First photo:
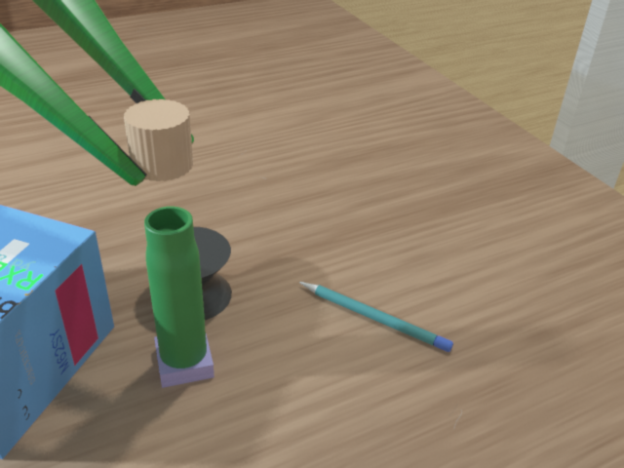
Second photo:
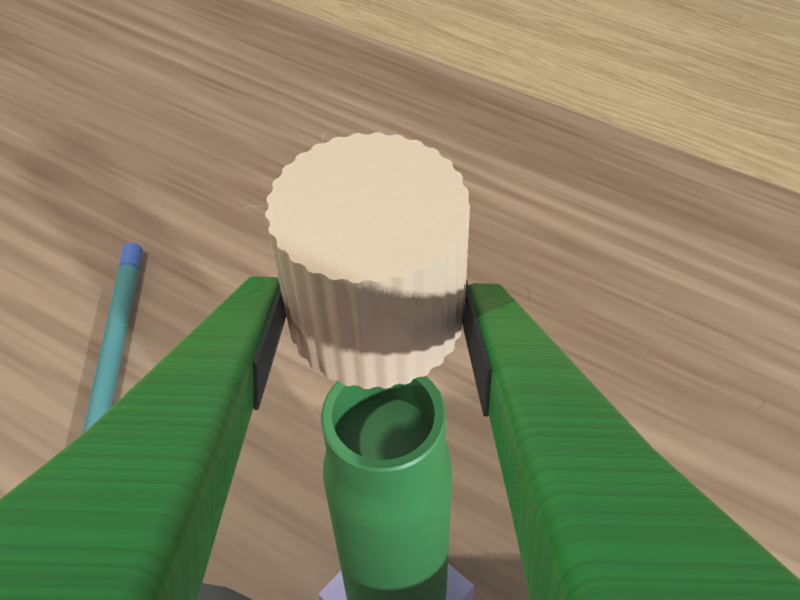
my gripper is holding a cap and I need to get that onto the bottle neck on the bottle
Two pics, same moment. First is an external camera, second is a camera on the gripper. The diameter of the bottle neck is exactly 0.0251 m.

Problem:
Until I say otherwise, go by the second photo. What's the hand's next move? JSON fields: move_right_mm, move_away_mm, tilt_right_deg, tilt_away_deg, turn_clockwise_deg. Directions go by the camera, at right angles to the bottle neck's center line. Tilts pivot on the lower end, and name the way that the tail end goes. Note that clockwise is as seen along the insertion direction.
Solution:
{"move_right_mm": 0.0, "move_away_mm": -0.1, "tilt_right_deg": 0, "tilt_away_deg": 0, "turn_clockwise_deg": 0}
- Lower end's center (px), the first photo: (162, 164)
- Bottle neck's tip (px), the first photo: (168, 219)
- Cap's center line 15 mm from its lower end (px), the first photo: (159, 137)
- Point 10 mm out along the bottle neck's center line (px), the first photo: (166, 203)
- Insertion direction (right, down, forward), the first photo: [-0.04, 0.79, 0.61]
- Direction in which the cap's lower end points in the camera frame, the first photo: [-0.04, 0.79, 0.61]
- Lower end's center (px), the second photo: (376, 313)
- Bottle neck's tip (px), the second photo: (383, 413)
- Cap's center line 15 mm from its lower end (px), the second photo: (371, 257)
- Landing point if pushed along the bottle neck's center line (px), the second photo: (383, 413)
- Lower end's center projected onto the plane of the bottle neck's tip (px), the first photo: (168, 219)
